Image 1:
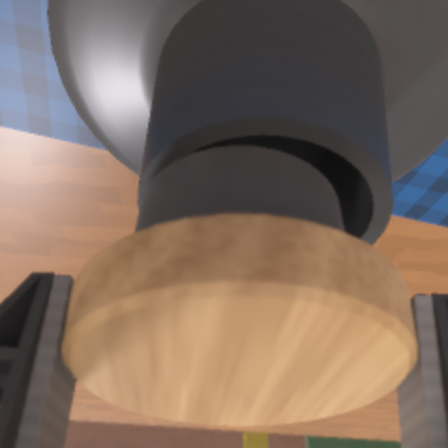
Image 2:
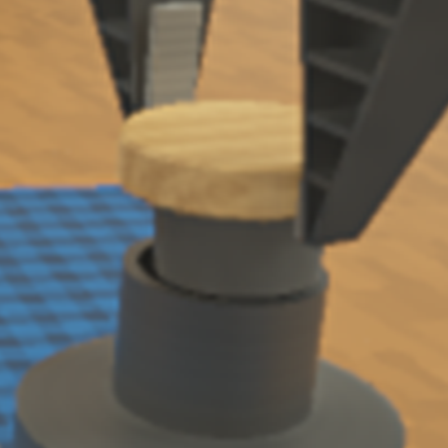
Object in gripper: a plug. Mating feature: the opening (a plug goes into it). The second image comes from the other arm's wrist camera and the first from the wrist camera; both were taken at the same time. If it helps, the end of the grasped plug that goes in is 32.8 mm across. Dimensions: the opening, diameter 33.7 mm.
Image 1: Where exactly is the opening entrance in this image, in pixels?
(263, 218)
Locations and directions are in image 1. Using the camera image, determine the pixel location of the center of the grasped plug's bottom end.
(239, 222)
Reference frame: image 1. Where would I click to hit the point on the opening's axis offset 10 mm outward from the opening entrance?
(260, 273)
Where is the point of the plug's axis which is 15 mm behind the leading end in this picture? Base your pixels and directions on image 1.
(239, 306)
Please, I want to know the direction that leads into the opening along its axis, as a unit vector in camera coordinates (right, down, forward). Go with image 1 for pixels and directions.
[0.05, -0.92, 0.39]
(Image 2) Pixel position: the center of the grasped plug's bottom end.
(237, 267)
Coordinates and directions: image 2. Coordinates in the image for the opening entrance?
(225, 266)
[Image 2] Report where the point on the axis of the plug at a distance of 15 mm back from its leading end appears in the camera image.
(241, 190)
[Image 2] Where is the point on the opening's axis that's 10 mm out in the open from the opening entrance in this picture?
(231, 216)
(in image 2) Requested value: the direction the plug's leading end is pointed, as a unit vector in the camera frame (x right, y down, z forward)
[-0.03, 0.93, 0.36]
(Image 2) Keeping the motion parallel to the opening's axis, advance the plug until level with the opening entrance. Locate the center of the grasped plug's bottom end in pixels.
(237, 273)
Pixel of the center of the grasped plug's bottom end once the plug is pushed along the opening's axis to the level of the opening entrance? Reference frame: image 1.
(239, 217)
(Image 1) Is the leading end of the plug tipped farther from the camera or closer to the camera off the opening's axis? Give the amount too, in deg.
2 degrees farther
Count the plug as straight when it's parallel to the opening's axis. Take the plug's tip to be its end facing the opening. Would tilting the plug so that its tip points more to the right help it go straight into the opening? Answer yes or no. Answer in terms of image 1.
yes
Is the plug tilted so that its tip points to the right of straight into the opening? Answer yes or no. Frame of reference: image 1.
no
